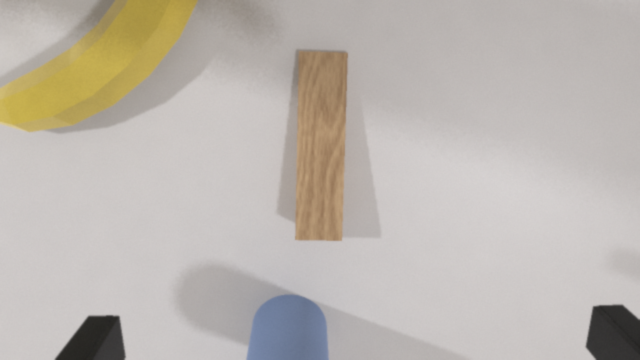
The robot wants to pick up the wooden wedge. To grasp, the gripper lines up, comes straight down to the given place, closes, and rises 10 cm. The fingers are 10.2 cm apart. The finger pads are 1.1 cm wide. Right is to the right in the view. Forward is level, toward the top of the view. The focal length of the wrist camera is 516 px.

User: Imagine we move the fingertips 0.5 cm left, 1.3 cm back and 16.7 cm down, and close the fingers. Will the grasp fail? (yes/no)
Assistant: no

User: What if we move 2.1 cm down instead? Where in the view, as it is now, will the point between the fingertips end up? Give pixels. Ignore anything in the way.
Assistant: [350, 282]

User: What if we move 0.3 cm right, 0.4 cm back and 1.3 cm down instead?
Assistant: [364, 314]
